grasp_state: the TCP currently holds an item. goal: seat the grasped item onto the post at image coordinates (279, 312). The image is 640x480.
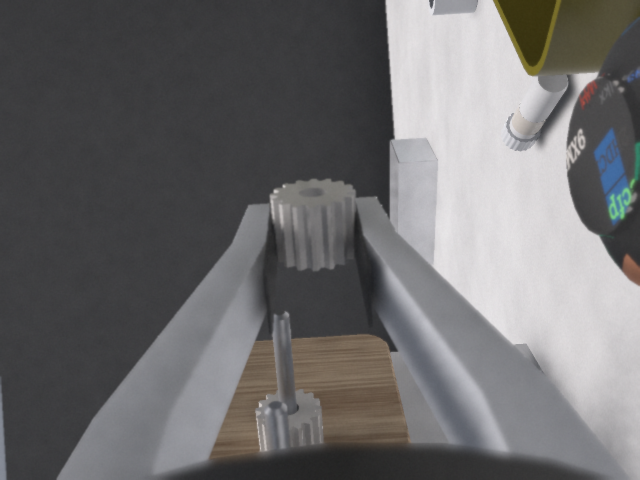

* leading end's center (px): (316, 252)
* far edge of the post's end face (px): (279, 309)
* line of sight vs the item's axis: 65 deg
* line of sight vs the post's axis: 60 deg
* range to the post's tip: 18.3 cm
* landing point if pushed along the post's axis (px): (321, 338)

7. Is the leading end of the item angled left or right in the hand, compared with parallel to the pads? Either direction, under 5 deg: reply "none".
none

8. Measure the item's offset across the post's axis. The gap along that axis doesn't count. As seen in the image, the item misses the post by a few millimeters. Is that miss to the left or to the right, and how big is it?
To the right, 10.9 mm

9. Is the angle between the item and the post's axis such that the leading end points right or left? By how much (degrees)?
0 deg

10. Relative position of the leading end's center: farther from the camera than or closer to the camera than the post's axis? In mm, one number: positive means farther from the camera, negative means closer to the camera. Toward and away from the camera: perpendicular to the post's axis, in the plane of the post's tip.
-15.1

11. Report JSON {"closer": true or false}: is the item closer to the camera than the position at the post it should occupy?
{"closer": true}
